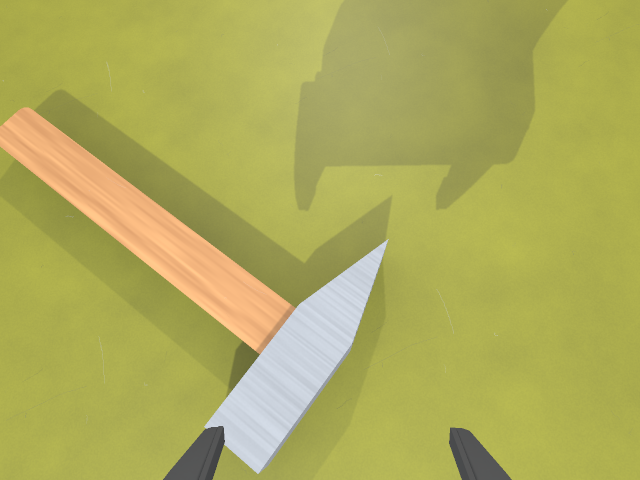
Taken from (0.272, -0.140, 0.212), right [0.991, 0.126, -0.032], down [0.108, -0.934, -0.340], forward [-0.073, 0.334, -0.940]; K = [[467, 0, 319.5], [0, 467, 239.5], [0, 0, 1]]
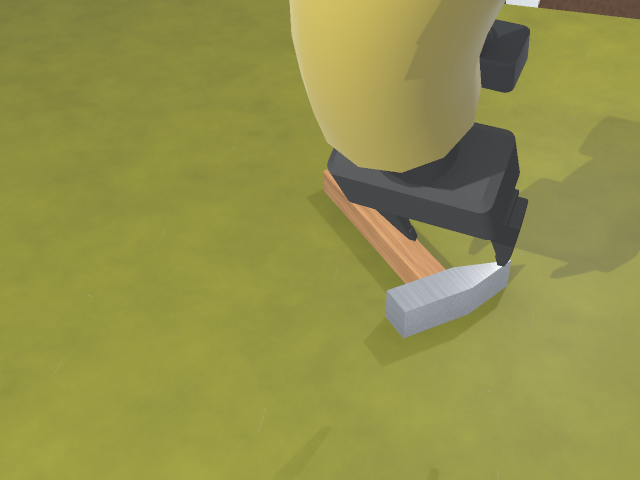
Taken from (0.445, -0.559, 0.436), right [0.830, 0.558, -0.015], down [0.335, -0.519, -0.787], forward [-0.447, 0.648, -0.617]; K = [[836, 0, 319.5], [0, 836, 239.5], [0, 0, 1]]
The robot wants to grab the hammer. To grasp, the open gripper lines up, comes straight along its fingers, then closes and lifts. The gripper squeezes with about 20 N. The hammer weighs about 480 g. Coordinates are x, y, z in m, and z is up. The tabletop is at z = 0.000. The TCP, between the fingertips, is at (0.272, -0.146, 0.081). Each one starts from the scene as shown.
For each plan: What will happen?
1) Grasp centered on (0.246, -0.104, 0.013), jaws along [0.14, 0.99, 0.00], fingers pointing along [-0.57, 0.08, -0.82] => A finger hits the hammer on the way in.
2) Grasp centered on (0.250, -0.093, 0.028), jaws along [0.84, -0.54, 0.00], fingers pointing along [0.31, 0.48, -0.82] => The fingers miss it, and close on air.
